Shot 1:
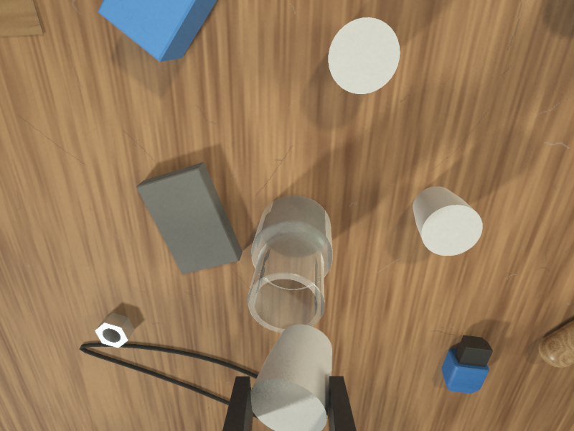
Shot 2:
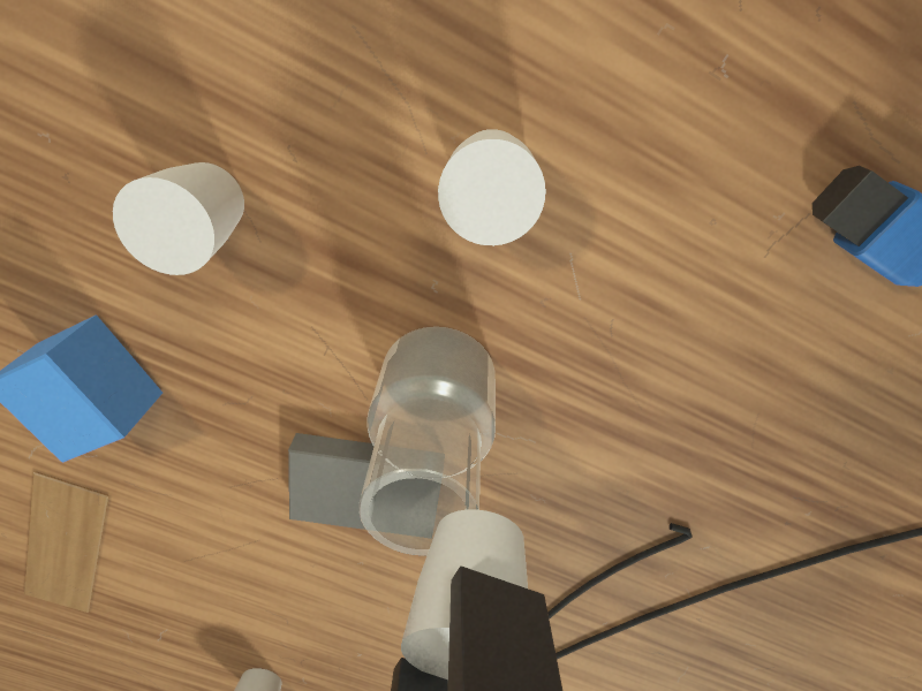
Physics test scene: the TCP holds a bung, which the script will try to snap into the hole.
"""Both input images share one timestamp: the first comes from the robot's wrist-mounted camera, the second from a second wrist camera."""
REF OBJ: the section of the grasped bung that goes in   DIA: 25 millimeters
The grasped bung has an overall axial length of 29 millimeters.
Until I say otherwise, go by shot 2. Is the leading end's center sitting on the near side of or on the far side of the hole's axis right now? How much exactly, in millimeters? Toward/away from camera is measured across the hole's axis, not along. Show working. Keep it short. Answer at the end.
Shot 2: leading end at [480, 535], hole at [418, 515]
Shot 1: leading end at [305, 345], hole at [285, 305]
Let g be the gap along the axis, d the offset away from shot 2's camera, and s the offset to the right in shot 2
s ≈ 15.8 mm
In shot 2 it looks 2.8 mm out along the axis: 0.73 g + 0.68 d - 0.05 s = 2.8
In shot 1 it looks 9.8 mm across the axis (right is positive): -0.89 d + 0.46 s = 9.8
Solving: g = 7.6 mm, d = -2.8 mm
Answer: 2.8 mm to the near side

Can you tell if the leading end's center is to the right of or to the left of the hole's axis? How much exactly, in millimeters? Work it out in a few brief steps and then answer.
Leading end at [480, 535], hole at [418, 515]
Gap along the axis ≈ 7.4 mm
Pushed straight in, it lands at [480, 512]
Its miss has a component of 61.7 px right
Scale that way ≈ 3.91 px/mm
Offset = 61.7 / 3.91 = 15.8 mm
Answer: 15.8 mm right

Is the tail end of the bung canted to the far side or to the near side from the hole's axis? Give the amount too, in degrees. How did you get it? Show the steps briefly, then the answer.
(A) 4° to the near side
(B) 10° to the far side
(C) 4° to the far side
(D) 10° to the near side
If it were straight, the bung would be seen about 48° from end-on
It's seen about 58° from end-on
Its tail end leans 58 - 48 = 10° to the far side, so its leading end points to the near side
Answer: B

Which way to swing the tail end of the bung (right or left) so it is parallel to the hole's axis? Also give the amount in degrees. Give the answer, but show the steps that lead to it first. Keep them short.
Leading end at [480, 535]
10 mm back along its center line: [475, 574]
If it were straight, that would be at [479, 570]
The difference has a component of 3.7 px left
At about 4.37 px/mm, that's 3.7 / 4.37 = 0.8 mm
Its tail end leans asin(0.8 / 10) = 5° that way, so its leading end points right
Answer: 5° right

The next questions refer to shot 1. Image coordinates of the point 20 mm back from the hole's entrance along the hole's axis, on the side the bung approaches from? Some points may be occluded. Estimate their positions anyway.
[280, 343]

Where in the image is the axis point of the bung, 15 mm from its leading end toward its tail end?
[296, 376]

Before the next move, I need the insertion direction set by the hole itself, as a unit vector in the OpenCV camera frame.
[0.08, -0.44, 0.89]

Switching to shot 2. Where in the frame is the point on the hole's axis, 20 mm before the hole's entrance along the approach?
[408, 582]

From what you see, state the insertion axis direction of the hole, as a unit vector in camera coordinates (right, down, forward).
[0.05, -0.50, 0.87]

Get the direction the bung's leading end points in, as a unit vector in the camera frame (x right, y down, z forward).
[0.15, -0.62, 0.77]

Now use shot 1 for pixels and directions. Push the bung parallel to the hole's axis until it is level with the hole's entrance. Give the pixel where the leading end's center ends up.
[306, 331]
